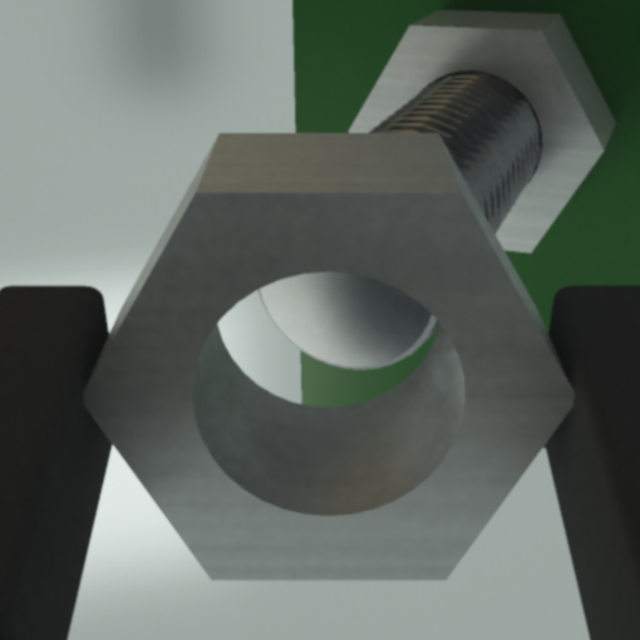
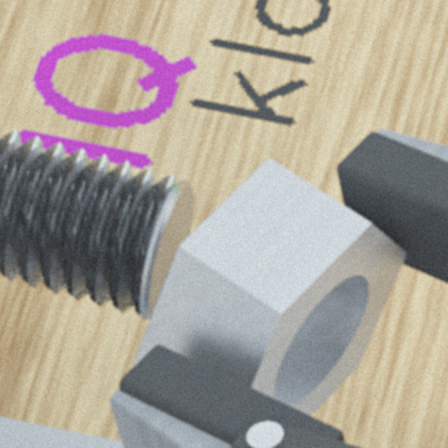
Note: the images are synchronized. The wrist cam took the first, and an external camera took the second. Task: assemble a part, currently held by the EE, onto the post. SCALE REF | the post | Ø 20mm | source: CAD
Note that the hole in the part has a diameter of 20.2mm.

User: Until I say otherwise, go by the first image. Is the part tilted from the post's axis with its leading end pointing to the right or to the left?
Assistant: left
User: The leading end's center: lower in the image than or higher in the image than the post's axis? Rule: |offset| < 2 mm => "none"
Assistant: none
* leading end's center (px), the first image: [328, 306]
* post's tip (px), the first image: [343, 280]
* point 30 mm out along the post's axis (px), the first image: [204, 433]
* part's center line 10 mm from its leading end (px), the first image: [328, 356]
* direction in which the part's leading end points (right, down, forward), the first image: [0.00, -0.31, 0.95]
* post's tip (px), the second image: [171, 251]
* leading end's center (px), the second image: [221, 274]
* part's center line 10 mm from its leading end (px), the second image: [279, 313]
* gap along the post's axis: 7.3 mm
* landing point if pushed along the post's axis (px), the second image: [169, 260]
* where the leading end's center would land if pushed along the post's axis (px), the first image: [354, 277]
